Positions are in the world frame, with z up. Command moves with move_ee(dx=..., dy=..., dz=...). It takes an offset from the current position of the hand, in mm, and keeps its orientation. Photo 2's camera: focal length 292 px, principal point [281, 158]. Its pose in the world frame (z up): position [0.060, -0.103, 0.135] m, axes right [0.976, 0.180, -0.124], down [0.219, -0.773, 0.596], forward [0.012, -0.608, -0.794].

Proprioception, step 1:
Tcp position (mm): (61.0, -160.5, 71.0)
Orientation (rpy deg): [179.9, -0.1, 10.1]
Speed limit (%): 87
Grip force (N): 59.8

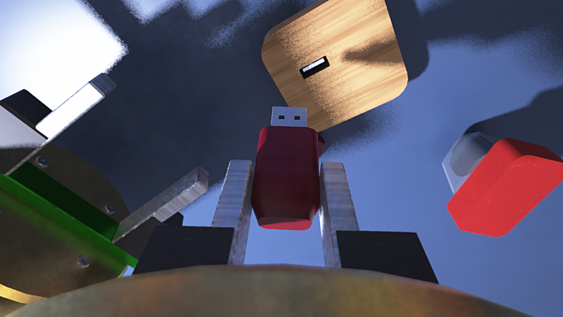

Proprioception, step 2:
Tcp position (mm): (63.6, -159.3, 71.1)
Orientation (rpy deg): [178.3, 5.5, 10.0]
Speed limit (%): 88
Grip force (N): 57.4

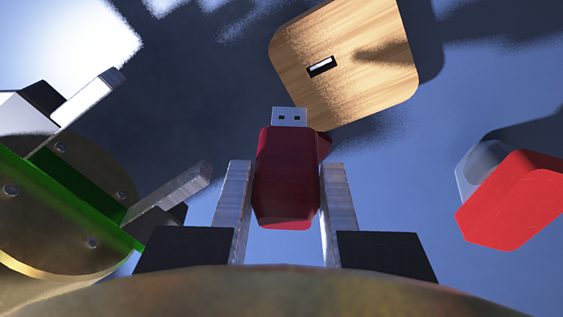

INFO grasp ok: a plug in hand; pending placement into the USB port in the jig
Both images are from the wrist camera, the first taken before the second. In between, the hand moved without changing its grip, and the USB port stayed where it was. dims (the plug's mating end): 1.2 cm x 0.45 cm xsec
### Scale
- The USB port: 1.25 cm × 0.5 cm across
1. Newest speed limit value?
88%
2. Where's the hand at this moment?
(63.6, -159.3, 71.1)
